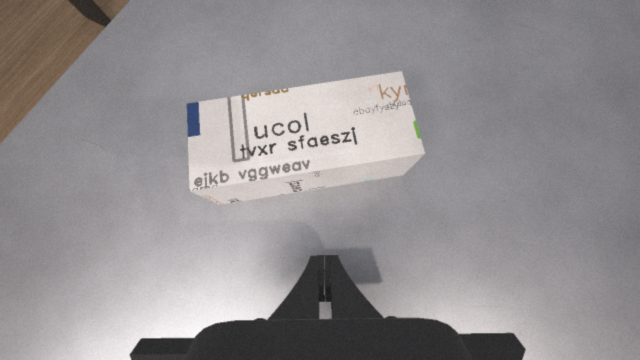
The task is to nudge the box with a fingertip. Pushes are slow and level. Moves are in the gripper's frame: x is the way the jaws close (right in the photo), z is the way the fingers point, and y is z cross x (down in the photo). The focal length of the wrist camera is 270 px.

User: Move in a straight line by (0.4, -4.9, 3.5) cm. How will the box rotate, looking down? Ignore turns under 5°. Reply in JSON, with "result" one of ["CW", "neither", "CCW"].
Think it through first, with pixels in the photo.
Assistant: The push goes from (324, 261) to (329, 138).
In the photo, it goes mostly up.
The center of mass is at (304, 142).
The push's line passes right of the center of mass.
Pushing up, right of the center of mass, turns it counterclockwise.
Answer: {"result": "CCW"}
